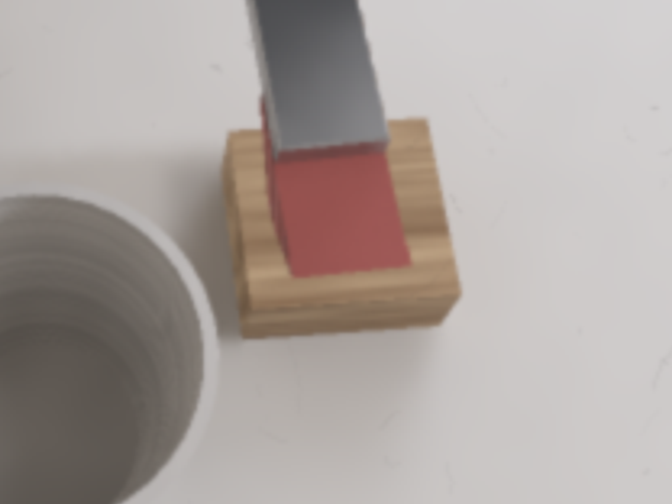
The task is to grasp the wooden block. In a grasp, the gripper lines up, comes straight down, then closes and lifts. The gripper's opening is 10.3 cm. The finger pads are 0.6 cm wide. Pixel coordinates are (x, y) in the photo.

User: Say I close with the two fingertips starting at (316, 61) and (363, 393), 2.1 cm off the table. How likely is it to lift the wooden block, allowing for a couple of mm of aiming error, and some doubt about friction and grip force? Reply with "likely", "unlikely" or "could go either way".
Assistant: likely
